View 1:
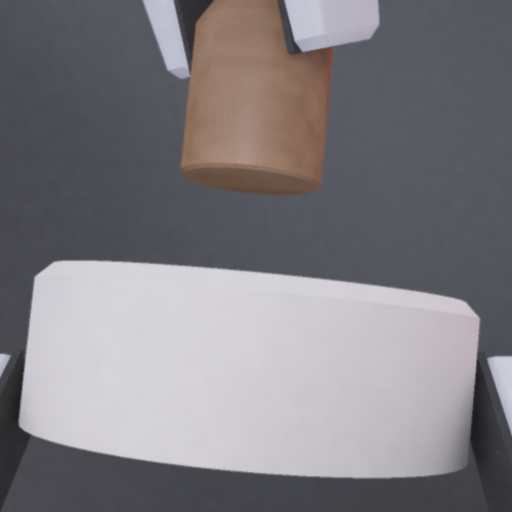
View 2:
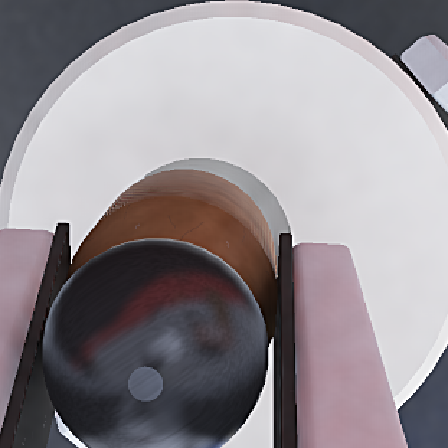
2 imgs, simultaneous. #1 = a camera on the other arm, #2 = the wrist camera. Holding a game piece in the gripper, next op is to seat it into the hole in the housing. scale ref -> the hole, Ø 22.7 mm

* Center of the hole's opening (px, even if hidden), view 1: [236, 284]
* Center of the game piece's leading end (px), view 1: [250, 182]
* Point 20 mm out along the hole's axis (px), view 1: [250, 142]
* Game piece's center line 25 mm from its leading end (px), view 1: [267, 12]
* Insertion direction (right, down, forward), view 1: [-0.09, 0.99, -0.06]
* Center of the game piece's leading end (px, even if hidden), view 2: [184, 258]
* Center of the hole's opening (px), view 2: [199, 250]
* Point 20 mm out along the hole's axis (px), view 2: [192, 287]
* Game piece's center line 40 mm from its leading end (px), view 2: [154, 356]
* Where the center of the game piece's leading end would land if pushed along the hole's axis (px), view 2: [190, 234]
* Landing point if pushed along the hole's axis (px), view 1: [240, 285]
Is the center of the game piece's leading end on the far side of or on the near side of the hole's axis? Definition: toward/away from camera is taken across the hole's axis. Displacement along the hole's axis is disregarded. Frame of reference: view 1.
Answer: Far side
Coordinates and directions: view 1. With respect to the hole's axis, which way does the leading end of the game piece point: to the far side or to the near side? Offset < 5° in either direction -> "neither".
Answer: neither
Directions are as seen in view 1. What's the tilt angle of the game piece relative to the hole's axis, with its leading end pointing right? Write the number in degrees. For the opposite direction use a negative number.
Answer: -0.1
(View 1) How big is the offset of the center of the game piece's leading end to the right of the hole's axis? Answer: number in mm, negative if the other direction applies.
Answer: +1
